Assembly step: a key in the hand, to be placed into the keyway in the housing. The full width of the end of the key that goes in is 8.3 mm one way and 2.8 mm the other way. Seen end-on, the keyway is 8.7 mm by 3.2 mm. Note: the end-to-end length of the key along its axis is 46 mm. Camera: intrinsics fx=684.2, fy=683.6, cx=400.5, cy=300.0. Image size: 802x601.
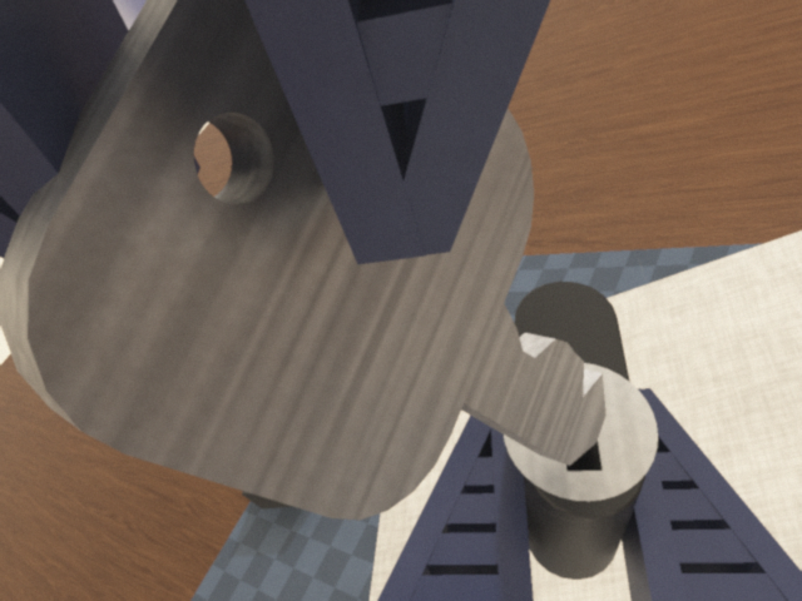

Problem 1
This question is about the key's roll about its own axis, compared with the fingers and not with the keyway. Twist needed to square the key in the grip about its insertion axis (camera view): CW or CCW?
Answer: CCW
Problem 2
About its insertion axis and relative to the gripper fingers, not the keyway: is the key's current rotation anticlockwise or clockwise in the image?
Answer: clockwise
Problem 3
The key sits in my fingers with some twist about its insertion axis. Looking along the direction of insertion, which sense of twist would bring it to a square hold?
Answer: Counterclockwise
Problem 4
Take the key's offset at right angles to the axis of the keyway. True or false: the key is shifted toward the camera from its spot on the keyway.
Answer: True
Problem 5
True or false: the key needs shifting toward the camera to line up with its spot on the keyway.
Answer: False
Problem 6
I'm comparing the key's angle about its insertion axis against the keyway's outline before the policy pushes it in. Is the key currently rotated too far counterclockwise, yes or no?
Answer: No.
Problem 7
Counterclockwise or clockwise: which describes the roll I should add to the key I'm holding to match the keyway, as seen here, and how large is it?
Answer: Counterclockwise, 29.5°.
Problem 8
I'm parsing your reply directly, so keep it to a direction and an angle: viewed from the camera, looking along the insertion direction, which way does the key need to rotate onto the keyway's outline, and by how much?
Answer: counterclockwise 29.5°
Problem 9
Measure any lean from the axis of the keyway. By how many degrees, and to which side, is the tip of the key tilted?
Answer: 27.0° to the right
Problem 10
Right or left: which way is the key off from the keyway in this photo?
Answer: It's off to the right.
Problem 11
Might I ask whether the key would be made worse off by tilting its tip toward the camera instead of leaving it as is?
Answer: No
